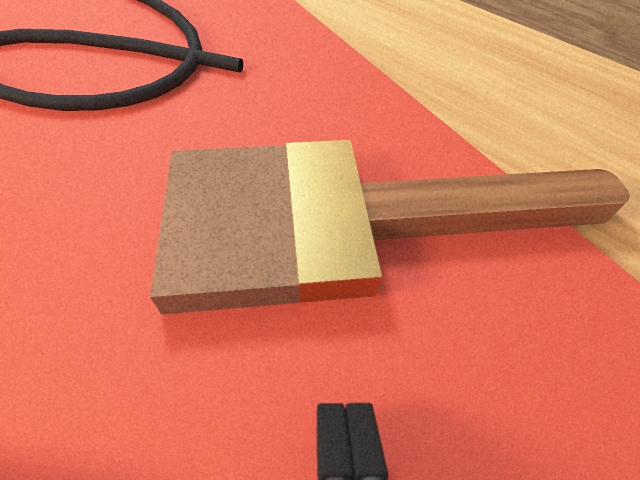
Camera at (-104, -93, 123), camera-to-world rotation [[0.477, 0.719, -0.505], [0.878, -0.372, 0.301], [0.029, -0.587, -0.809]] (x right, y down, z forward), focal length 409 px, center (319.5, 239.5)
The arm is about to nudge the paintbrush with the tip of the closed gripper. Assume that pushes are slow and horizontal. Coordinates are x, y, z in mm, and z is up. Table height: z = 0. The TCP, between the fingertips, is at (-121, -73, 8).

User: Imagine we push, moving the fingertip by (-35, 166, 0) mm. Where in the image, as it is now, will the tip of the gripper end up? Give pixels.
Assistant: (636, 148)

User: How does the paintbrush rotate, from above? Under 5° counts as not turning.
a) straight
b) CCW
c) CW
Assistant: b

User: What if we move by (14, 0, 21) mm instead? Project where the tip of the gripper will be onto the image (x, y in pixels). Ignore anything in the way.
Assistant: (386, 464)

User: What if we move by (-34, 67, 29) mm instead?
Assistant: (489, 179)

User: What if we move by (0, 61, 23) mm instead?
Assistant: (552, 284)

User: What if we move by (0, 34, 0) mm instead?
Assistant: (445, 363)

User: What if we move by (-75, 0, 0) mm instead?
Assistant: (236, 223)
